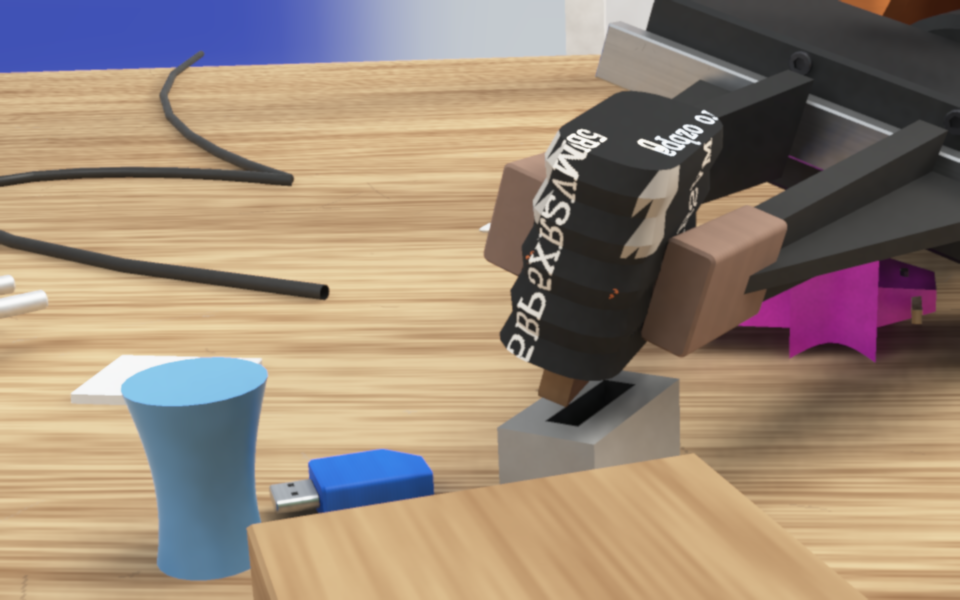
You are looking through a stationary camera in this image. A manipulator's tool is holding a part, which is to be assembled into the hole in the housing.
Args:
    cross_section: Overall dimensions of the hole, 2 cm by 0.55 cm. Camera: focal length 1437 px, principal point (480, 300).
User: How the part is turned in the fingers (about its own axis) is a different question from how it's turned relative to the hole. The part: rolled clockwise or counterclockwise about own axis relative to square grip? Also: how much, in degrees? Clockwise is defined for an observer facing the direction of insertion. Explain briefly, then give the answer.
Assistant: Across its lower end, its midline runs from (559, 373) to (586, 384)
Square in the fingers, that would run from (561, 372) to (585, 385)
So it's rolled about 12° counterclockwise
Answer: 12 deg counterclockwise
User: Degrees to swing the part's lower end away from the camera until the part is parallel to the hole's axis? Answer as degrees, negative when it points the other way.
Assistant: -9
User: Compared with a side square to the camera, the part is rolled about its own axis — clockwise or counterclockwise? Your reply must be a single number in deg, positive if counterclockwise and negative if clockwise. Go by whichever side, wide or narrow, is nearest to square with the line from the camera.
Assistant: -13
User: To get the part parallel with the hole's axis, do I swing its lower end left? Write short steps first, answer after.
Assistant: Lower end at (573, 379)
30 mm back along its center line: (623, 200)
If it were straight, that would be at (568, 186)
The difference has a component of 55.0 px right
At about 6.9 px/mm, that's 55.0 / 6.9 = 8.0 mm
Its upper end leans asin(8.0 / 30) = 15° that way, so its lower end points left
Answer: No
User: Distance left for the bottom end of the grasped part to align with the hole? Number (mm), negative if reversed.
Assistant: -2.7
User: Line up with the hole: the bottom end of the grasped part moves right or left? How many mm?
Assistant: 2.7 mm right
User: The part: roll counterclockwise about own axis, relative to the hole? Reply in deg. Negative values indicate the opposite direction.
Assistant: 8
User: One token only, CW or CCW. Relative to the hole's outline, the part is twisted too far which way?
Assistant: CCW
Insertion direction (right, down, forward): [0.04, 0.96, 0.28]
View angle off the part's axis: 63 deg
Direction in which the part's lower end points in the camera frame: [-0.22, 0.88, 0.42]
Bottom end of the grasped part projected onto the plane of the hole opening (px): (573, 399)
